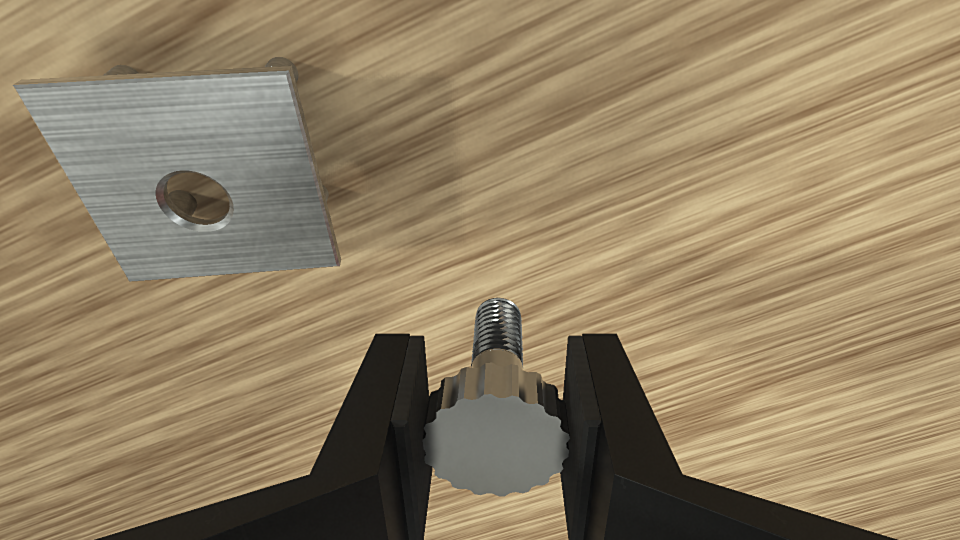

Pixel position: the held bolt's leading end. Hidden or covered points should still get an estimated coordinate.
(498, 315)
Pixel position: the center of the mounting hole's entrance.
(195, 202)
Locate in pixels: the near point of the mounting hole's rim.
(193, 176)
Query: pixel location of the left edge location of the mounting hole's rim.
(161, 196)
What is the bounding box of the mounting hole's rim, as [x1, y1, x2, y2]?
[161, 175, 228, 227]
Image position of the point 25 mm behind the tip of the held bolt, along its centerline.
(495, 426)
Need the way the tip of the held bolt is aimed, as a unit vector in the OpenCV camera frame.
[0.02, -0.53, 0.85]
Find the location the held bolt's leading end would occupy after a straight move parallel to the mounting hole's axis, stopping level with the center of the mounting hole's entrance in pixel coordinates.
(494, 285)
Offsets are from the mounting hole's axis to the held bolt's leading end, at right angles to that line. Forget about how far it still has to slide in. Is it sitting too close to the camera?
No
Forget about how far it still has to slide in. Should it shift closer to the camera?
Yes
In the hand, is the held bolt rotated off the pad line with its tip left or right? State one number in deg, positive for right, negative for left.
1
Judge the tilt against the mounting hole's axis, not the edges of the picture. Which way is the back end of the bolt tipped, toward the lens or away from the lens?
Toward the lens
